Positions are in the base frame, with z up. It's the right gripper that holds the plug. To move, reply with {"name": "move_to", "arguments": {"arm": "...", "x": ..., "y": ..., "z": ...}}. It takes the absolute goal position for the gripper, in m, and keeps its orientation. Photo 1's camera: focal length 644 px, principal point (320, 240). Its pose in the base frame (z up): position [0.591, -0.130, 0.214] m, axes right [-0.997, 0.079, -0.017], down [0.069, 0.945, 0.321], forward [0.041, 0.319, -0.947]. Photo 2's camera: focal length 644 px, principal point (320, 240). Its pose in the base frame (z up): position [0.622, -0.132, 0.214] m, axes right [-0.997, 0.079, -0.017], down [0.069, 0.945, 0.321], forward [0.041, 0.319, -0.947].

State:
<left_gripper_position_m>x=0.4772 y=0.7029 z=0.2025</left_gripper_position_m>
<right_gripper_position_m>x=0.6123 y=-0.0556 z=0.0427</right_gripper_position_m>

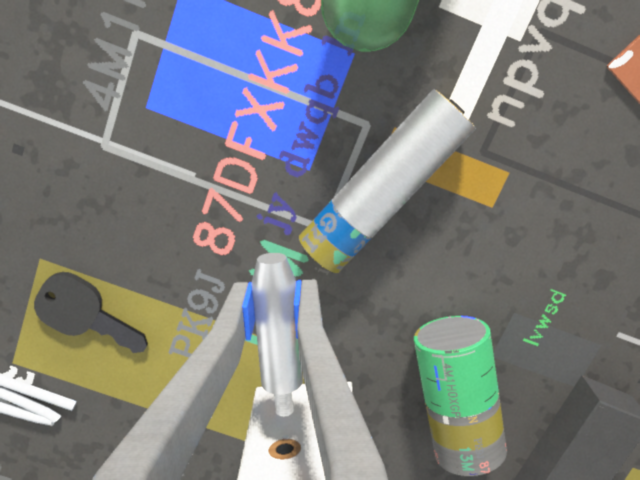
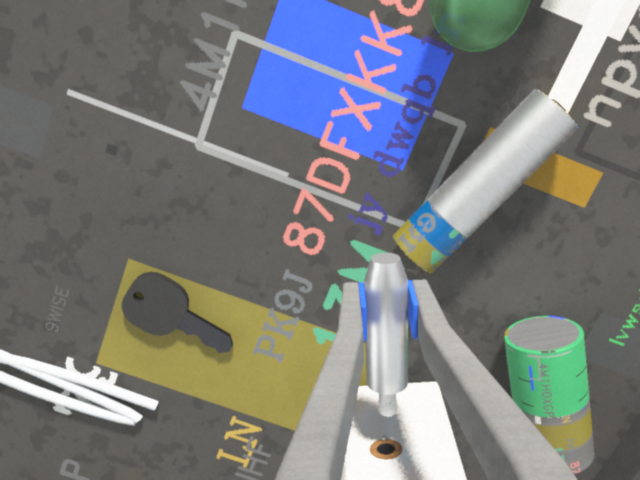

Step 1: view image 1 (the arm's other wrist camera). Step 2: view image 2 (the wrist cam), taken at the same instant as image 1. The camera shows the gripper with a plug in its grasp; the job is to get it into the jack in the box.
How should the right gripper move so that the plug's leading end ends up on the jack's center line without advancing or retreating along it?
{"name": "move_to", "arguments": {"arm": "right", "x": 0.6135, "y": -0.0556, "z": 0.0434}}
